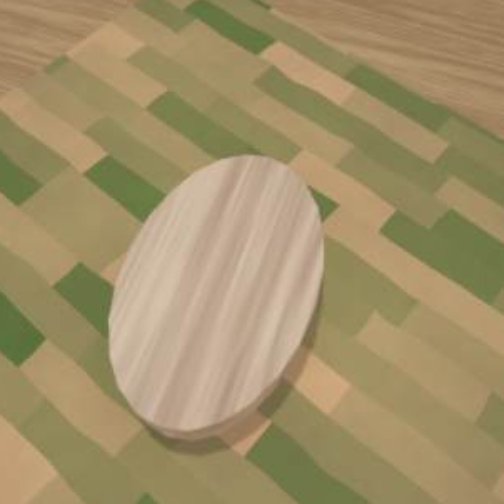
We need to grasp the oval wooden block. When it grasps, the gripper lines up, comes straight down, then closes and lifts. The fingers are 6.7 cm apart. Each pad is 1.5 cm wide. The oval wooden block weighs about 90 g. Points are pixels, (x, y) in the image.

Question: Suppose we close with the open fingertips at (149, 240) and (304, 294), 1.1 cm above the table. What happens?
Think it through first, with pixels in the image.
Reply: Way in: a finger hits the oval wooden block at (304, 294).
Answer: A finger hits the oval wooden block on the way in.
